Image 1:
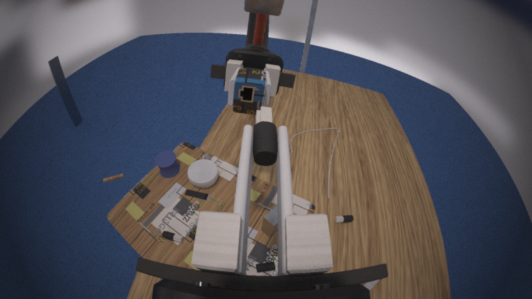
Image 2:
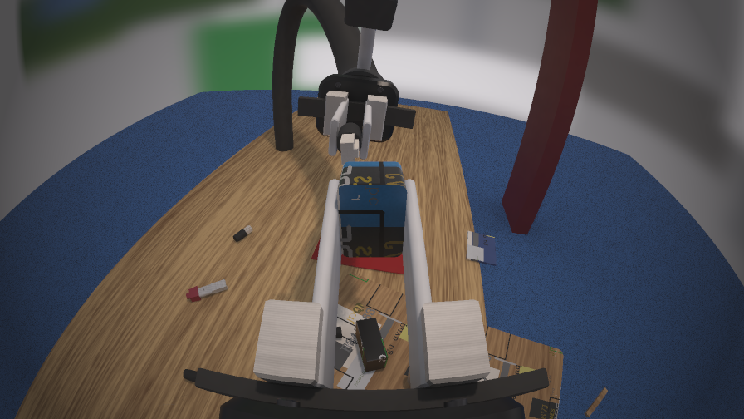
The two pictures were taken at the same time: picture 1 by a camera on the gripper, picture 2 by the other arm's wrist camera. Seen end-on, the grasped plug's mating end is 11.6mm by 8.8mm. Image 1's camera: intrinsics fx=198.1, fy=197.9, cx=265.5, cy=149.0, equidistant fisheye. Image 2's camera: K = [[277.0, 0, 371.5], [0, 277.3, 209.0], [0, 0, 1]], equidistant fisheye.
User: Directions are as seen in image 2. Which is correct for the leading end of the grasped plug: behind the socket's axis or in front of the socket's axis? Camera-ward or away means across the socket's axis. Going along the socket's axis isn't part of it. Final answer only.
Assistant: In front
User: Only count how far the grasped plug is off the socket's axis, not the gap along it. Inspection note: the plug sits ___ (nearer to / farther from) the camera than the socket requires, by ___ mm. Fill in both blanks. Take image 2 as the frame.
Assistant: Nearer to, 2.6 mm
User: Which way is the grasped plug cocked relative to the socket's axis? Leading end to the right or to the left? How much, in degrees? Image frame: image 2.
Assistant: Right, 2°
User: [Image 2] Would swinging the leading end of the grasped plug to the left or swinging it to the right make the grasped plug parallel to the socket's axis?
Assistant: Left
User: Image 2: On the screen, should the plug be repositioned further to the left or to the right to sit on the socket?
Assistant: It should be repositioned further to the right.
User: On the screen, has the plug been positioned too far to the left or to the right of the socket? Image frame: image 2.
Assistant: It has been positioned too far to the left.
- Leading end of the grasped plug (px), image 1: (264, 113)
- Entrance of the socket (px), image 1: (247, 94)
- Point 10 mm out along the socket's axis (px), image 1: (246, 101)
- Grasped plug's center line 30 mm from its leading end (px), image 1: (265, 148)
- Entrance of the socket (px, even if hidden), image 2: (374, 184)
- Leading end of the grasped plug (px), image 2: (347, 153)
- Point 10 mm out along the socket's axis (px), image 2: (374, 174)
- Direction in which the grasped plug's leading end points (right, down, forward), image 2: [0.03, 0.54, -0.84]
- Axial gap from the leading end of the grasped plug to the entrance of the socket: 26.2 mm
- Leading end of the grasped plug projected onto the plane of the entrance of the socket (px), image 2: (342, 175)
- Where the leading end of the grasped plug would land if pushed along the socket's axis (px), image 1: (265, 92)
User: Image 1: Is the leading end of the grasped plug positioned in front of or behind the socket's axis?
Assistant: In front
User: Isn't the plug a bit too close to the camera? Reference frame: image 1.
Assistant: Yes
